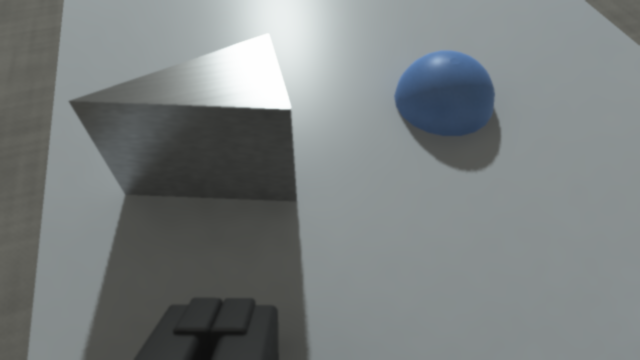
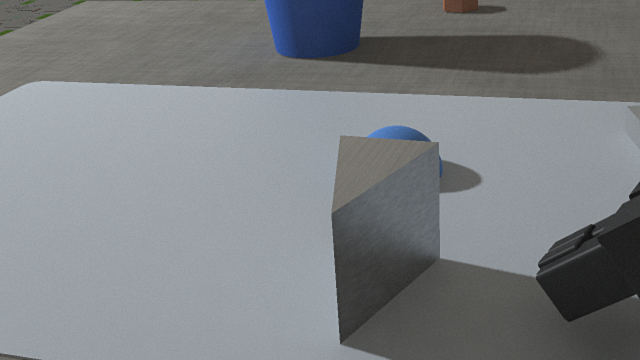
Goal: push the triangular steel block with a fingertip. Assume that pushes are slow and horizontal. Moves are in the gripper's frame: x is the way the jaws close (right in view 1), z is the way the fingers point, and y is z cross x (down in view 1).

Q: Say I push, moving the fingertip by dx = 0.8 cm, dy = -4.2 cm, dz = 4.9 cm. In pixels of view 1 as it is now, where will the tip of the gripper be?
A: [273, 142]

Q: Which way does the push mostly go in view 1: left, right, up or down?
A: up

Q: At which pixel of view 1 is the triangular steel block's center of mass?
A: [225, 132]

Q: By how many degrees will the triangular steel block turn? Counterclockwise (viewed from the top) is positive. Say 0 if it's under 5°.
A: 34
